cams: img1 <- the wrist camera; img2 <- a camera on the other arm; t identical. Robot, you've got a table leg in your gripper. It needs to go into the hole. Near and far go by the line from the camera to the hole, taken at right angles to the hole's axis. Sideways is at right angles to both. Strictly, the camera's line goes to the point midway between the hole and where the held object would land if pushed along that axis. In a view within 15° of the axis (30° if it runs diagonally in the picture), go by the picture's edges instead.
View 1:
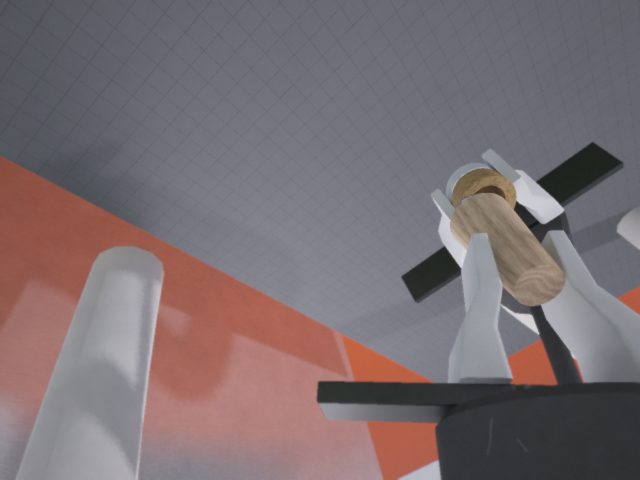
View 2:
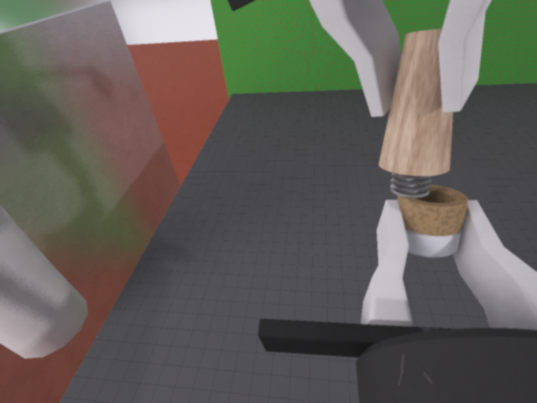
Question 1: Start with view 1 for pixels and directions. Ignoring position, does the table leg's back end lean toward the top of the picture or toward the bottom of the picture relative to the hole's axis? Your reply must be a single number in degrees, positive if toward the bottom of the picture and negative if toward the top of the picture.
1

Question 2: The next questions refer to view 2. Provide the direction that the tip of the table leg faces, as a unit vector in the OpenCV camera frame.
[0.05, 0.92, 0.40]

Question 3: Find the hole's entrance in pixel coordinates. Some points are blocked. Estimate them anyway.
(431, 194)

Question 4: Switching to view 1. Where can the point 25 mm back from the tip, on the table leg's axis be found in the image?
(493, 235)

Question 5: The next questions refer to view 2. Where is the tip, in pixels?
(409, 191)

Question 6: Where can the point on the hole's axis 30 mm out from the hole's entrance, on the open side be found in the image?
(444, 120)

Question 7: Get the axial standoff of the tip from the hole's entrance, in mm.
0

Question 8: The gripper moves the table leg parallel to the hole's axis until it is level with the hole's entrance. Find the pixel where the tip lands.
(409, 192)

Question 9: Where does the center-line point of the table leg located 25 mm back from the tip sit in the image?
(417, 132)

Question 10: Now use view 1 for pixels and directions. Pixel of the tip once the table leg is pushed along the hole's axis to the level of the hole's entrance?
(470, 210)

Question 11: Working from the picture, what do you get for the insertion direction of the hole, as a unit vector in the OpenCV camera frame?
[-0.01, -0.46, 0.89]

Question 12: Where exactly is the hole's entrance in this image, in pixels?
(488, 203)

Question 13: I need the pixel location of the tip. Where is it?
(470, 210)

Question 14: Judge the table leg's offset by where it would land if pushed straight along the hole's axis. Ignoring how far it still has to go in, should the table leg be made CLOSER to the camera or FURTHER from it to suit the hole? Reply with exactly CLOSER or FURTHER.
FURTHER

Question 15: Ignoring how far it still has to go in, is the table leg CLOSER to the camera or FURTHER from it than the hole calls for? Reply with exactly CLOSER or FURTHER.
CLOSER
